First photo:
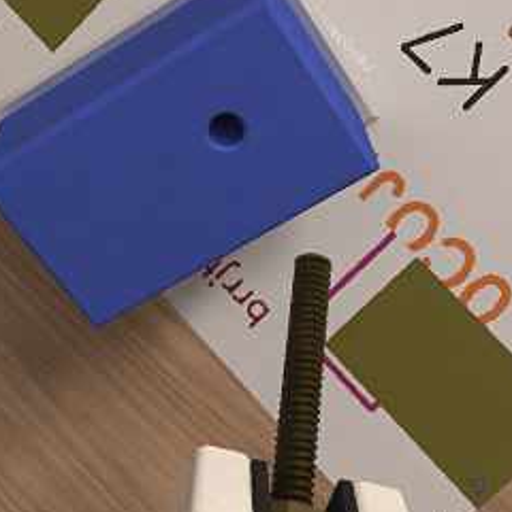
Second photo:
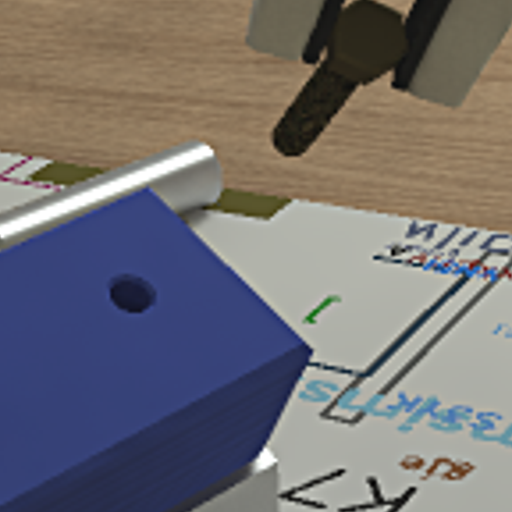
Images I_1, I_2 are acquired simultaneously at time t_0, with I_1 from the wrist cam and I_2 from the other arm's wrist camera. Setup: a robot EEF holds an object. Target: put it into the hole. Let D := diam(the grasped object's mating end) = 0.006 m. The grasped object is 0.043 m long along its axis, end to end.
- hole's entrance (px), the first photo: (226, 131)
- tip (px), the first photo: (313, 261)
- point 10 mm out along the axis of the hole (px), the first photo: (227, 153)
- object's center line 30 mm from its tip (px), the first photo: (296, 449)
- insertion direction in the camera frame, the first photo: [0.00, -0.38, 0.92]
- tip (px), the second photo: (290, 139)
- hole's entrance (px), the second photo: (131, 293)
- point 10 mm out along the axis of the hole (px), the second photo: (147, 252)
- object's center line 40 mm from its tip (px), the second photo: (363, 42)
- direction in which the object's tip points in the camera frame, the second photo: [-0.07, 0.19, 0.98]
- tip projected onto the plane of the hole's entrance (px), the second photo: (210, 320)
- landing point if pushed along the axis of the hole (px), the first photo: (291, 153)
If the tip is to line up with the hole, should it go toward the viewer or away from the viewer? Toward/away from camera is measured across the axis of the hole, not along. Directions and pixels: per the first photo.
toward
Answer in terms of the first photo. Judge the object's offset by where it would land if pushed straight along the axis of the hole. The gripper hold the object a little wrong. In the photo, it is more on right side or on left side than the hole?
Right side
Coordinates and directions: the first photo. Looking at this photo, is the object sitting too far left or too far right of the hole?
It's sitting too far right.
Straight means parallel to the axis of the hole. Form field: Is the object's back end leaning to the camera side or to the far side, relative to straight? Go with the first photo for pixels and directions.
The back end leans 28.2° to the far side.
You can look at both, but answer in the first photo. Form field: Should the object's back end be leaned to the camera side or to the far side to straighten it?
The back end should be leaned 28.2° to the camera side.
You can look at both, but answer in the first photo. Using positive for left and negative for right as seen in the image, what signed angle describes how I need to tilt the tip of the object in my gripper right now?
12.4°
